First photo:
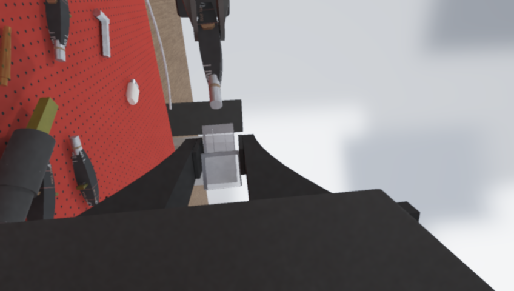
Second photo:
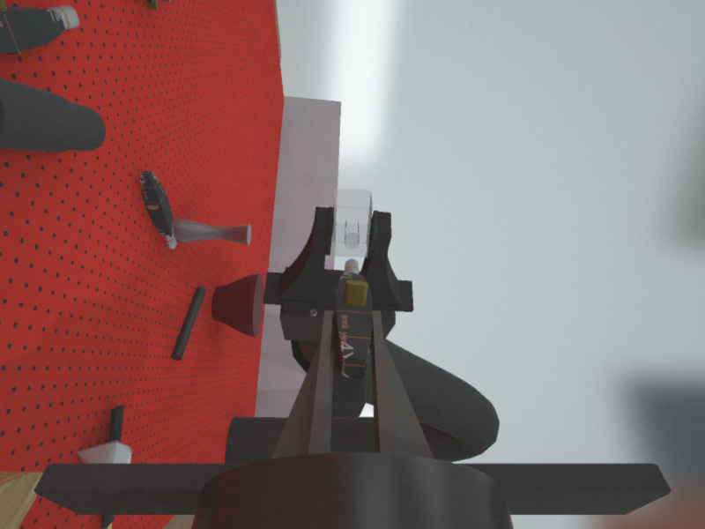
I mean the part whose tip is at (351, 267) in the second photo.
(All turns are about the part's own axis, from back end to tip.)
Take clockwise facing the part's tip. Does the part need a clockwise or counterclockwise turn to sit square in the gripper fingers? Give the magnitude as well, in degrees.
clockwise, 6 degrees

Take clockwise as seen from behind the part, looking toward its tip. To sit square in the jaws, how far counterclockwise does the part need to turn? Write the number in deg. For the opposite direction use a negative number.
6

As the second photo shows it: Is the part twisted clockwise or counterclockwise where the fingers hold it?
clockwise

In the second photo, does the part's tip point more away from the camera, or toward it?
away
